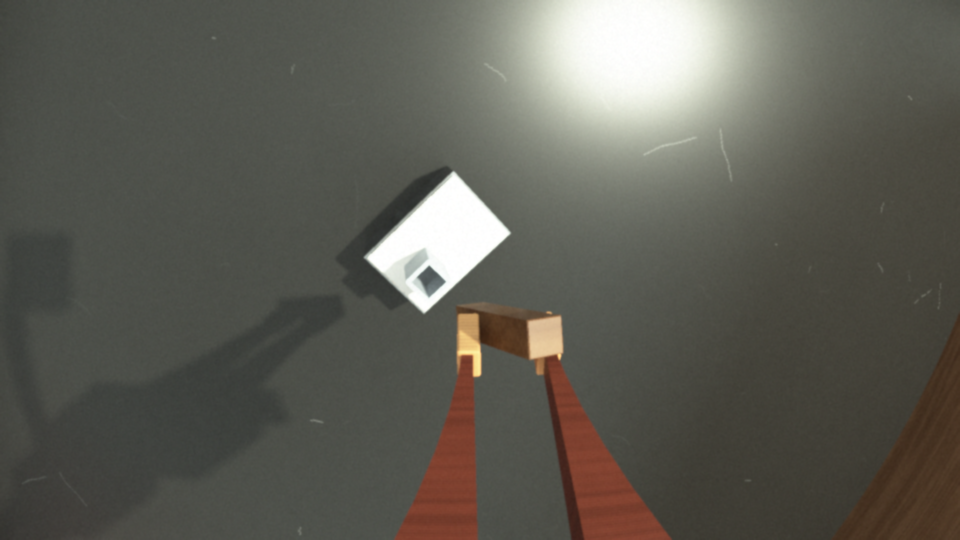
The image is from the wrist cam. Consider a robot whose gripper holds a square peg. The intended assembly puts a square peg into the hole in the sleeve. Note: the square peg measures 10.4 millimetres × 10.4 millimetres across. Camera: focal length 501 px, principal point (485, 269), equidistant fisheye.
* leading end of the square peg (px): (470, 318)
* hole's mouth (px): (429, 281)
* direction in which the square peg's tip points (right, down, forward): [-0.41, -0.01, 0.91]
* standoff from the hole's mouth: 42.5 mm
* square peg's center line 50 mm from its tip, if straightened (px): (501, 391)
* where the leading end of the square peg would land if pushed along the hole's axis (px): (454, 279)
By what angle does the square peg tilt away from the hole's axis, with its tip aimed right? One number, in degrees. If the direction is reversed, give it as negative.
-17
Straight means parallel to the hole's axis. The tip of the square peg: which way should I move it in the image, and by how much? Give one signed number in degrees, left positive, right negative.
-17°
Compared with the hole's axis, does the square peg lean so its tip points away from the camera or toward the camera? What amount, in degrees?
away, 12°
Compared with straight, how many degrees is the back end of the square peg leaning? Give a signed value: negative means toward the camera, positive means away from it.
-12°
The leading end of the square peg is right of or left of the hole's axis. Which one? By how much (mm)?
right, 10.7 mm
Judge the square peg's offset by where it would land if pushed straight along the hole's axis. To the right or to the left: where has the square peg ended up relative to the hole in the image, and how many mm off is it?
To the right, 10.7 mm
